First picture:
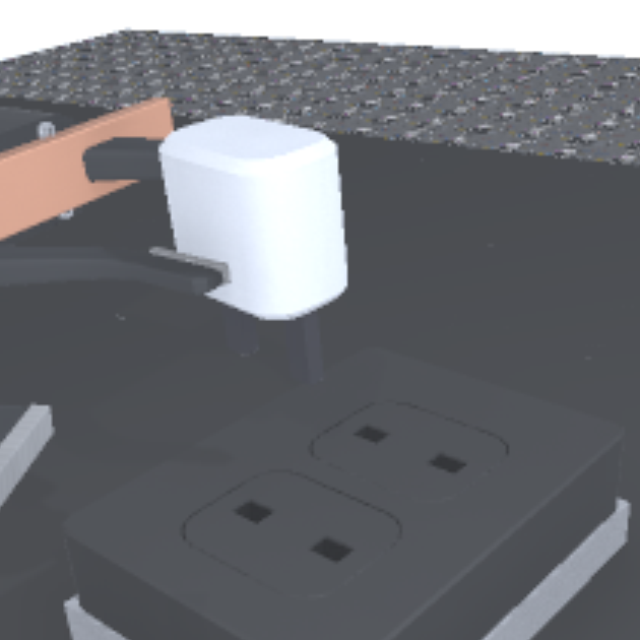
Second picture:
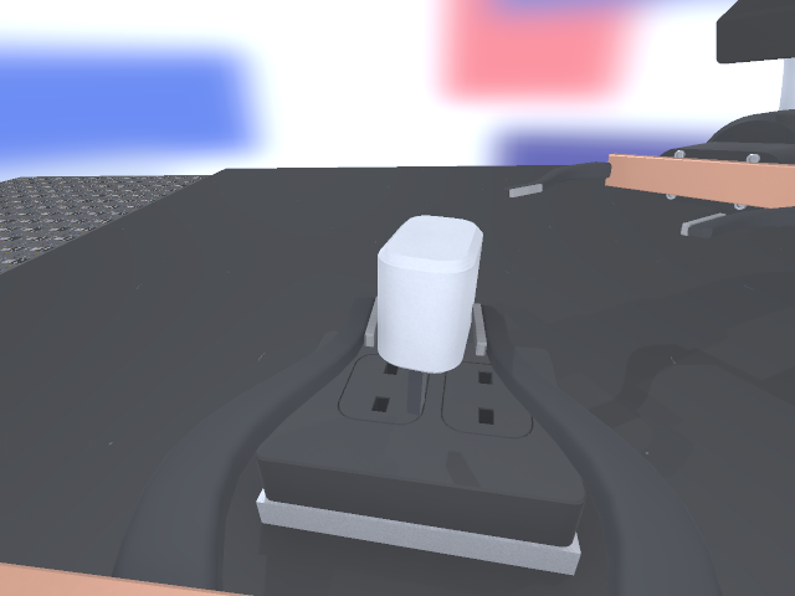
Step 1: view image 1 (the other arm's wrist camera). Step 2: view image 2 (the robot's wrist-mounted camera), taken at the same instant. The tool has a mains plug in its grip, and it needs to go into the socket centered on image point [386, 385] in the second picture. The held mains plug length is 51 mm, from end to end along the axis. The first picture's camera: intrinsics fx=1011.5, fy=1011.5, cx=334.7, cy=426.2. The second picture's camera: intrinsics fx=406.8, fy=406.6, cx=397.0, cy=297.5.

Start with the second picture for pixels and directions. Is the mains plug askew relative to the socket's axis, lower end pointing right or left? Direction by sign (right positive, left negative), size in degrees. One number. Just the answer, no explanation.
-3

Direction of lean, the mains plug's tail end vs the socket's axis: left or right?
right

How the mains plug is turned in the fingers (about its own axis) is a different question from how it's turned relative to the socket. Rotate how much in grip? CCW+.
+10°

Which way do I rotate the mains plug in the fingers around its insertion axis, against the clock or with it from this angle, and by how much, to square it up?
Against the clock, 10°

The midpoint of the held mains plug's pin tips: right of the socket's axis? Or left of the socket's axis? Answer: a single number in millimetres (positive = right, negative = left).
13.3

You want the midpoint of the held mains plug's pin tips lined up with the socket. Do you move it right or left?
left

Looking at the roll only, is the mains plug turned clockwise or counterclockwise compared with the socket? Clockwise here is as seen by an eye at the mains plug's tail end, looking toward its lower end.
clockwise

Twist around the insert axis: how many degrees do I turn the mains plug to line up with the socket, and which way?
6°, counterclockwise

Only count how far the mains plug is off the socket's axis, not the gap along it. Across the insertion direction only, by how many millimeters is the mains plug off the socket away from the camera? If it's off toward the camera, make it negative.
-25.8 mm

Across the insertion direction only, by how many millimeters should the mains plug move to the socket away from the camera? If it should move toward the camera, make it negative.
+25.8 mm
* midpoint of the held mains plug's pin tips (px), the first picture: (274, 364)
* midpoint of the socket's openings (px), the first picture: (408, 447)
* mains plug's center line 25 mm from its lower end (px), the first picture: (260, 259)
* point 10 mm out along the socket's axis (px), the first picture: (407, 409)
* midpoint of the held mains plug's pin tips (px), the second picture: (423, 384)
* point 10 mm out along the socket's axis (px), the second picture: (385, 365)
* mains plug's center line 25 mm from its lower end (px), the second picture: (428, 318)
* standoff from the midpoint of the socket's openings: 21.9 mm
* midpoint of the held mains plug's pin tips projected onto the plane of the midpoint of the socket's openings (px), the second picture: (422, 433)
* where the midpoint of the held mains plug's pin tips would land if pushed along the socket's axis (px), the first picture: (282, 448)

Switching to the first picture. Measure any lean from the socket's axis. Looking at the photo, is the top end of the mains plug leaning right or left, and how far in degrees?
Left, 2°

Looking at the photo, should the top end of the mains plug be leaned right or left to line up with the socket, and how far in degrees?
Right, 2°
